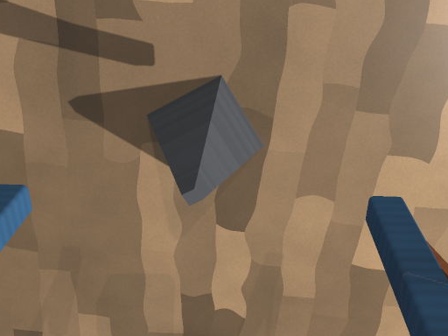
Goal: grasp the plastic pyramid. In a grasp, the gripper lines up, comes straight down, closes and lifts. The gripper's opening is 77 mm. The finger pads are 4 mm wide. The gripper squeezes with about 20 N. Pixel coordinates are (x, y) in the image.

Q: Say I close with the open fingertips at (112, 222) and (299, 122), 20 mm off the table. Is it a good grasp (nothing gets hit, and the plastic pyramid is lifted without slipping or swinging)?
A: Yes
